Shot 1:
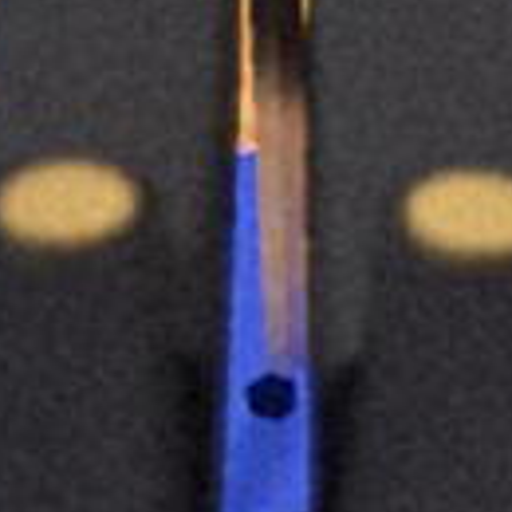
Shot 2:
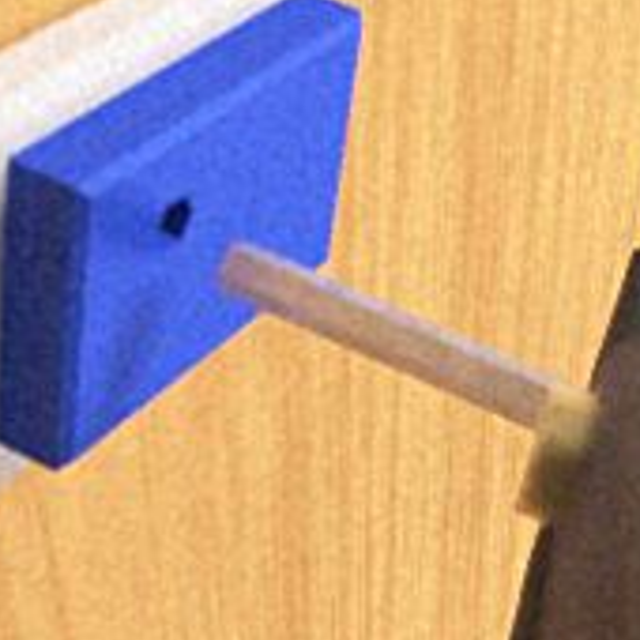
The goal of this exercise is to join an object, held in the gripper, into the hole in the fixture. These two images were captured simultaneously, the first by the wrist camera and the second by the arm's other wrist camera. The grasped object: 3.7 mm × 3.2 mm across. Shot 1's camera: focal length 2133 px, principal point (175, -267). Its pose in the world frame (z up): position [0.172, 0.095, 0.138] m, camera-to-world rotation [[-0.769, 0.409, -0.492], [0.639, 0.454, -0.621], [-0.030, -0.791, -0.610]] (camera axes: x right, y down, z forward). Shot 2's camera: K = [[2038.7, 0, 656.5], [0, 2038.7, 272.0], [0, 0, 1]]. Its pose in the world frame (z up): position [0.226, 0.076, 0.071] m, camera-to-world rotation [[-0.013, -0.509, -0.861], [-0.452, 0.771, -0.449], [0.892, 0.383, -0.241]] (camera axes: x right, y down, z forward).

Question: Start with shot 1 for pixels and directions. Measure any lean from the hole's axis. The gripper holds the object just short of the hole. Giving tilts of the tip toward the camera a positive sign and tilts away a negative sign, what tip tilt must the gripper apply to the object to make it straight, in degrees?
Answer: +2°

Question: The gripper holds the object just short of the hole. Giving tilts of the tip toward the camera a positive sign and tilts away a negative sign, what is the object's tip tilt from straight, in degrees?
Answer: -2°

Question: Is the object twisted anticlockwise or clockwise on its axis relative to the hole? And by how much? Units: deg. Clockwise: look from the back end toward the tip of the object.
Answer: 13° clockwise

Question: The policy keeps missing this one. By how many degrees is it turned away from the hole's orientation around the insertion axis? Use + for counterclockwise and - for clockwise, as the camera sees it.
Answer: -13°

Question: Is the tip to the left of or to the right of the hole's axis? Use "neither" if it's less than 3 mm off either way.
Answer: neither
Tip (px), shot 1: (289, 355)
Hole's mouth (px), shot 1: (272, 396)
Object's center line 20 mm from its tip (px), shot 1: (282, 169)
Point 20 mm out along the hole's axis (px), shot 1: (271, 210)
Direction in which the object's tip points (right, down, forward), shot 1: [0.06, 0.77, 0.63]
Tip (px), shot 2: (228, 264)
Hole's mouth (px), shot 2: (174, 223)
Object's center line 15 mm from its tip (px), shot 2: (424, 351)
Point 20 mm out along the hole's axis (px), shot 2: (437, 342)
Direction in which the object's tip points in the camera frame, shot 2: [-0.89, -0.37, 0.28]
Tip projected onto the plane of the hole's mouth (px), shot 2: (172, 239)
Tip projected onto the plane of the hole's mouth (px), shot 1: (289, 393)
